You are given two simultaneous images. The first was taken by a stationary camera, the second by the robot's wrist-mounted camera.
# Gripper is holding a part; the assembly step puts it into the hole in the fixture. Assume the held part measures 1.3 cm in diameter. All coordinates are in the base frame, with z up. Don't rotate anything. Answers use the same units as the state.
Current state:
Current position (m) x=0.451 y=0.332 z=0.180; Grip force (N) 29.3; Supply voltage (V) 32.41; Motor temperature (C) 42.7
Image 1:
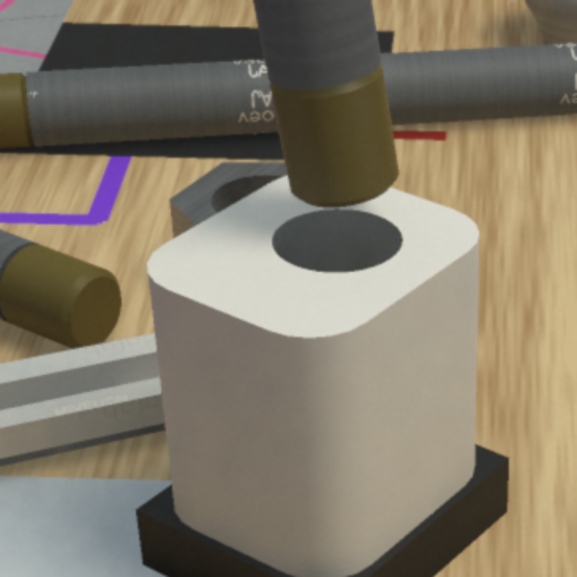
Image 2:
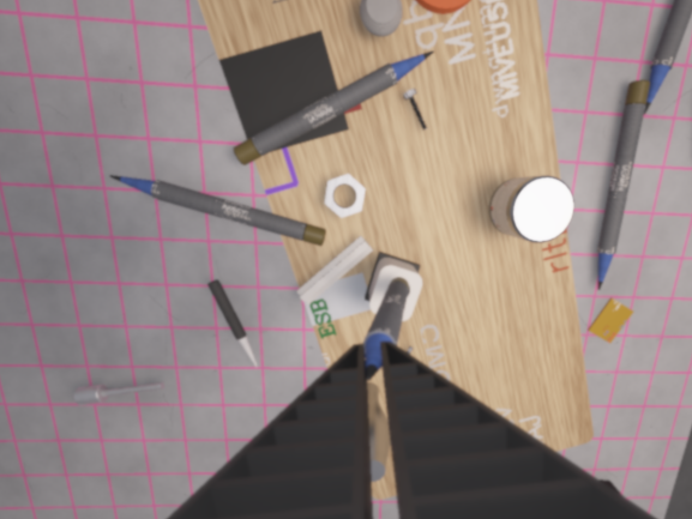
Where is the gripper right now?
x=0.451 y=0.332 z=0.180
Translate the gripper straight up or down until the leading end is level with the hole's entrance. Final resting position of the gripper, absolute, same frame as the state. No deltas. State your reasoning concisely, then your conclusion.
Now at x=0.451 y=0.332 z=0.180
Move by x=0.000 y=0.000 z=-0.005
x: 0.451 + 0.000 = 0.451
y: 0.332 + 0.000 = 0.332
z: 0.180 - 0.005 = 0.175
So: x=0.451 y=0.332 z=0.175
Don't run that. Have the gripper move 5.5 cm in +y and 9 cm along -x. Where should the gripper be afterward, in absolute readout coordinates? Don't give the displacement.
x=0.361 y=0.387 z=0.180
